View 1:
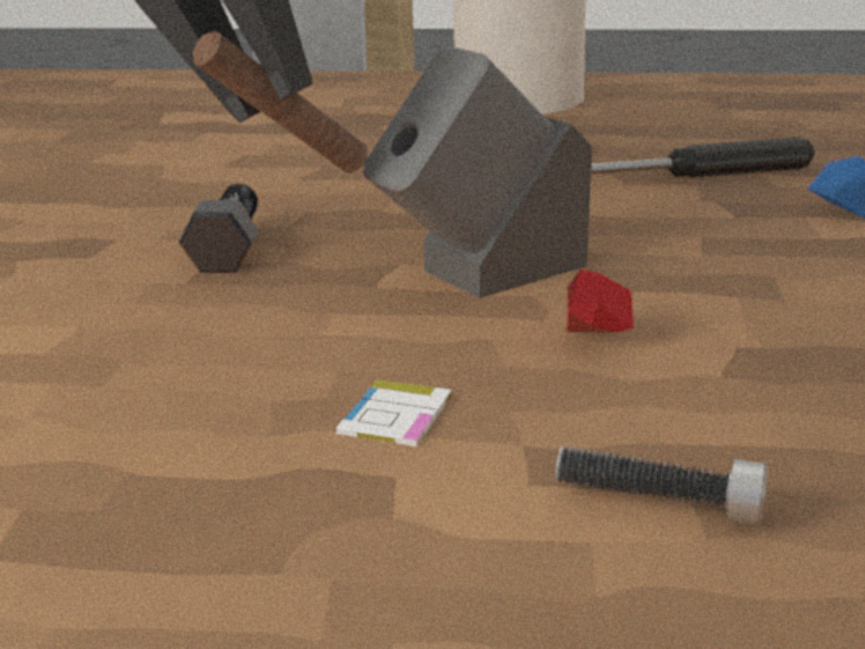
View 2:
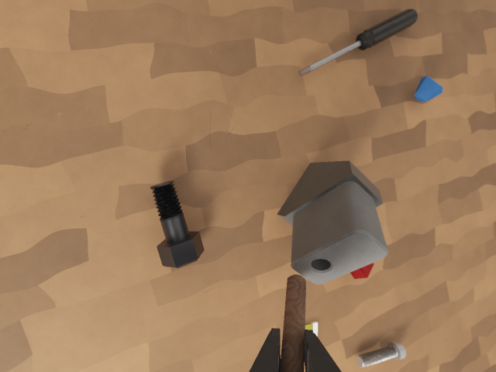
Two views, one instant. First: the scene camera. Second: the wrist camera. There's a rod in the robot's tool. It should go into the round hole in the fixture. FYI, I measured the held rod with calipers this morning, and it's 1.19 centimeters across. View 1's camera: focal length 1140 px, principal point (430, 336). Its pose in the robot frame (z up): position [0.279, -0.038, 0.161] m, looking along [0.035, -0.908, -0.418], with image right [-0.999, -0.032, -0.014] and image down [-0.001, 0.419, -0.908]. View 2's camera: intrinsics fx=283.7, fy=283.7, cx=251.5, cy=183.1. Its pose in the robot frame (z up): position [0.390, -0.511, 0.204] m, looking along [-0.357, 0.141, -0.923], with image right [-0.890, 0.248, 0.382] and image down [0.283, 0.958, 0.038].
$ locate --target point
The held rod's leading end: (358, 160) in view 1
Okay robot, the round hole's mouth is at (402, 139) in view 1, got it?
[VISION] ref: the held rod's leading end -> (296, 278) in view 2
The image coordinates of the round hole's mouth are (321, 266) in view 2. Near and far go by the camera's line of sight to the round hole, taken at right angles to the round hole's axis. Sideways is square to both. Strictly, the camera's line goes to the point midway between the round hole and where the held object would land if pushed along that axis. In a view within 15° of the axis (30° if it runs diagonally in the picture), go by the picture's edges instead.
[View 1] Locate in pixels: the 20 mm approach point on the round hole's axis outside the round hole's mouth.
(365, 106)
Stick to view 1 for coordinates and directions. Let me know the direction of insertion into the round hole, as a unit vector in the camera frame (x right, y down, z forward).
[0.60, 0.43, 0.67]
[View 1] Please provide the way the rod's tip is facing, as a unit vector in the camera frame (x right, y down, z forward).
[0.62, 0.39, 0.68]
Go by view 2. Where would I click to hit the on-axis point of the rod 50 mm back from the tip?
(292, 368)
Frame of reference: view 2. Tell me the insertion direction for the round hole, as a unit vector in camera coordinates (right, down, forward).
[0.14, -0.62, 0.77]
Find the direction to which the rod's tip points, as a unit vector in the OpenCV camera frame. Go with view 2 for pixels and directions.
[0.16, -0.65, 0.74]
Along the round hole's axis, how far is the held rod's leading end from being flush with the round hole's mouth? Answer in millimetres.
6.3 mm
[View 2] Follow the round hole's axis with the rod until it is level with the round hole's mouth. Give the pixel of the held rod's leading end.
(297, 269)
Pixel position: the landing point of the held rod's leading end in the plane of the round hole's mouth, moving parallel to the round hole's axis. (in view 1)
(369, 170)
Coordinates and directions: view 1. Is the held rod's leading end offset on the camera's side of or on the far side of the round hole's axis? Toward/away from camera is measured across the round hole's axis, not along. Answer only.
far side
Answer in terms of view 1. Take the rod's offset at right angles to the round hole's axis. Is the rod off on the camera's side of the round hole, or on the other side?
the other side
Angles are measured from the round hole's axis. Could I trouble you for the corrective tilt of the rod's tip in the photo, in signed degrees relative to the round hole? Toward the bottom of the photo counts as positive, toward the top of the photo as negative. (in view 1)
+2.6°
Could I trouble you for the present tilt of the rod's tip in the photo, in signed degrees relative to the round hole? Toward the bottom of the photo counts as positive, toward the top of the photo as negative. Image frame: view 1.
-2.6°
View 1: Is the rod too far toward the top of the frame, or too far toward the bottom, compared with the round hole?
Too far toward the bottom
